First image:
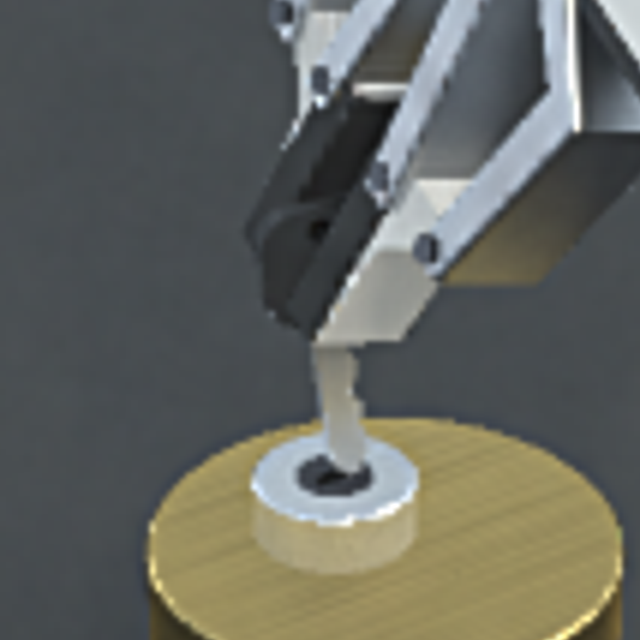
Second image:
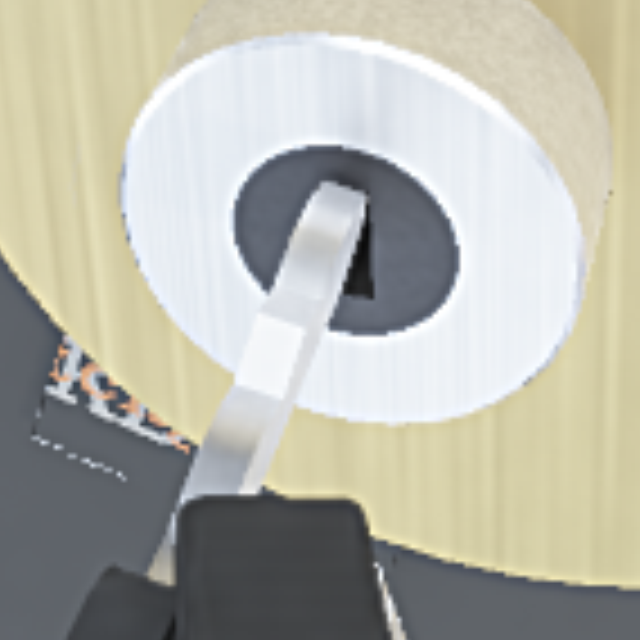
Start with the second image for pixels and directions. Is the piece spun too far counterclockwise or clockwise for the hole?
Clockwise

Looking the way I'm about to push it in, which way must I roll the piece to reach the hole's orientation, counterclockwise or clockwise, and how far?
Counterclockwise, 11.5°.

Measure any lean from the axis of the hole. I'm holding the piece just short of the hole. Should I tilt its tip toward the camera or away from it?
Away from the camera.

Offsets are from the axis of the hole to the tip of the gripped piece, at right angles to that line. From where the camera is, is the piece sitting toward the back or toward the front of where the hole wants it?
front
